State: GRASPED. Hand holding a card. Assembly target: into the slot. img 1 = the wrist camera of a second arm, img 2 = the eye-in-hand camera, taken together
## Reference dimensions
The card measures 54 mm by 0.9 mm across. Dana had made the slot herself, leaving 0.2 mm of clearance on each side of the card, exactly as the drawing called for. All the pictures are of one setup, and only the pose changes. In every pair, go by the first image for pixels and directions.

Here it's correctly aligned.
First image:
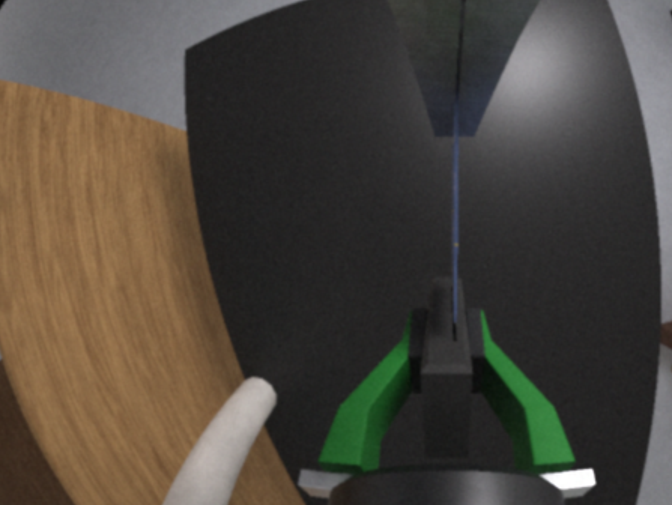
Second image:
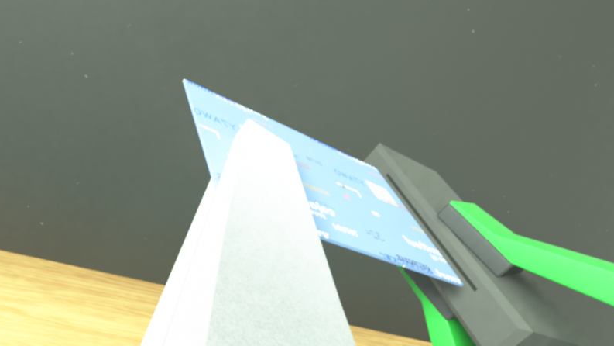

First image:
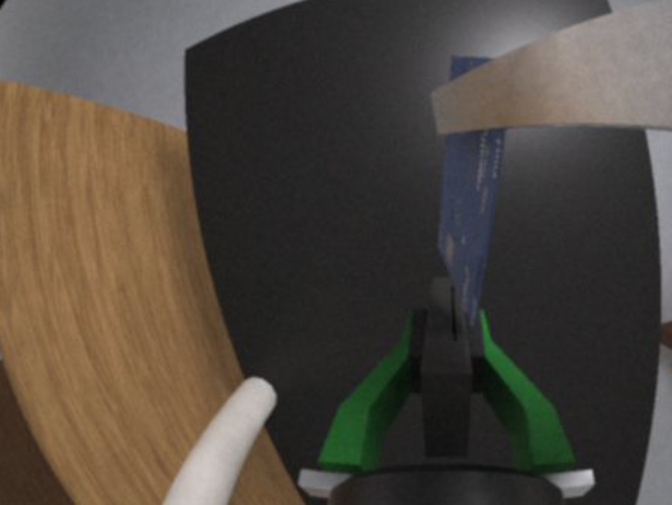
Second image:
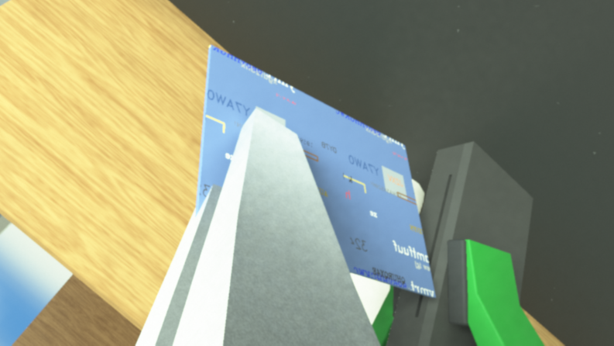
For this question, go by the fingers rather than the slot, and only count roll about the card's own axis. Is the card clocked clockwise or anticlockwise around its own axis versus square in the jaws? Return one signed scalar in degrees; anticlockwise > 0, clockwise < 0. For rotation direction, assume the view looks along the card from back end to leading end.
-26
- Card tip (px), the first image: (454,282)
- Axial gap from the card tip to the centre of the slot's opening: 10.3 mm
